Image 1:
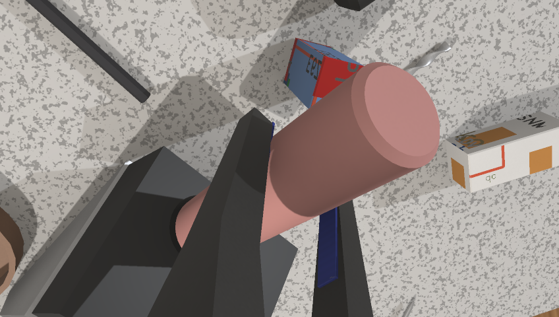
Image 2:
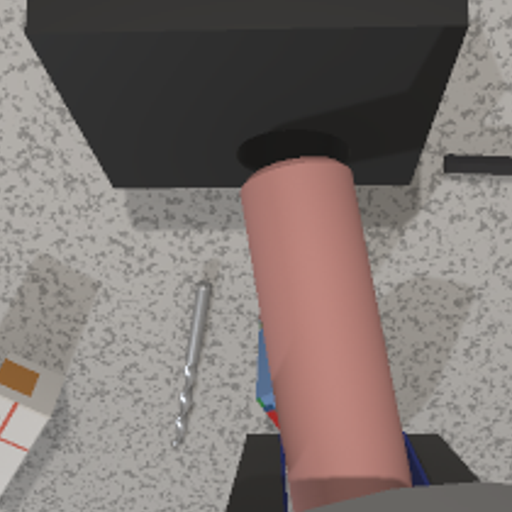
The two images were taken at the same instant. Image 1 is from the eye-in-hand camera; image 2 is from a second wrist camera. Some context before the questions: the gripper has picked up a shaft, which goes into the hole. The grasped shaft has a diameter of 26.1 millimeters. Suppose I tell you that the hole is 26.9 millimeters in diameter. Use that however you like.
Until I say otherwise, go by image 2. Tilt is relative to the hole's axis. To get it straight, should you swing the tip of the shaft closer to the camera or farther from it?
farther
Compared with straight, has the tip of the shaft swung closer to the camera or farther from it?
closer
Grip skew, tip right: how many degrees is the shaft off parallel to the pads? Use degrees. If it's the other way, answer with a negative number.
-9
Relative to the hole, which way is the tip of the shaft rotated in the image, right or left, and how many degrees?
Left, 9 degrees
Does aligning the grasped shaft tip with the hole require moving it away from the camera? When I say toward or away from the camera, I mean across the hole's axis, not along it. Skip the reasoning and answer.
Yes
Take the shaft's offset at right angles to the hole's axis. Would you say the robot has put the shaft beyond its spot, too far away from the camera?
No
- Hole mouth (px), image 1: (200, 228)
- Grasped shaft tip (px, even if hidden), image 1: (205, 230)
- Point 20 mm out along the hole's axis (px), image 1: (227, 222)
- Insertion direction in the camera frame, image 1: [-0.62, 0.22, 0.76]
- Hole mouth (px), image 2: (293, 155)
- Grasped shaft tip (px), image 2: (294, 176)
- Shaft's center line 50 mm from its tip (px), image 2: (333, 390)
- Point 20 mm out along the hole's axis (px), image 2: (294, 236)
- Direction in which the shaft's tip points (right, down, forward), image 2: [-0.16, -0.97, 0.17]
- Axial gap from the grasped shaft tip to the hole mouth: 6 mm
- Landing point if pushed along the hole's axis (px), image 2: (294, 151)
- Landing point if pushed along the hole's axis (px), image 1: (198, 232)
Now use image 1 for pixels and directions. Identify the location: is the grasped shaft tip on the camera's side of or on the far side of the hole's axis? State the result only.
Camera's side
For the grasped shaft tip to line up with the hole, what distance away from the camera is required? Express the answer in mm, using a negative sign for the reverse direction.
1
